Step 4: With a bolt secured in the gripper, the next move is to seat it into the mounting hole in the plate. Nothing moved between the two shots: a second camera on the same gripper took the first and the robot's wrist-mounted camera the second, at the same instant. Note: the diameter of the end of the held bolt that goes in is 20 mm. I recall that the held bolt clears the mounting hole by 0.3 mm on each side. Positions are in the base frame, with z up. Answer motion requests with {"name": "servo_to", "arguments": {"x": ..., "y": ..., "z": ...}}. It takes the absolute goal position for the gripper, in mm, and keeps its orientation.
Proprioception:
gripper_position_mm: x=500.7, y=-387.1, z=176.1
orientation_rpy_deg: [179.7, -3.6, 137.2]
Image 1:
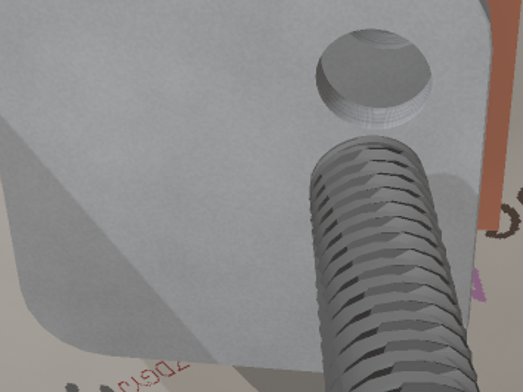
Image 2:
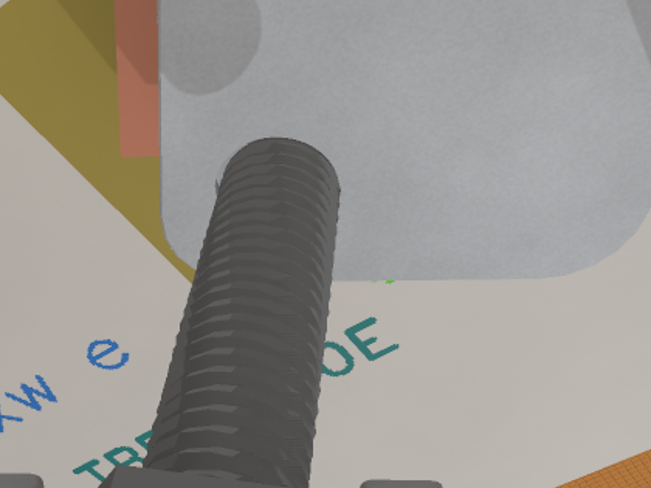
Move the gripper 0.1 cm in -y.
{"name": "servo_to", "arguments": {"x": 500.7, "y": -388.1, "z": 176.1}}
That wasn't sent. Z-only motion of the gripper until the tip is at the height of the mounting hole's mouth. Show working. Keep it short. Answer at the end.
Now at x=500.7, y=-387.1, z=176.1
Move by x=0.0, y=0.0, z=-14.7
x: 500.7 + 0.0 = 500.7
y: -387.1 + 0.0 = -387.1
z: 176.1 - 14.7 = 161.4
So: {"name": "servo_to", "arguments": {"x": 500.7, "y": -387.1, "z": 161.4}}
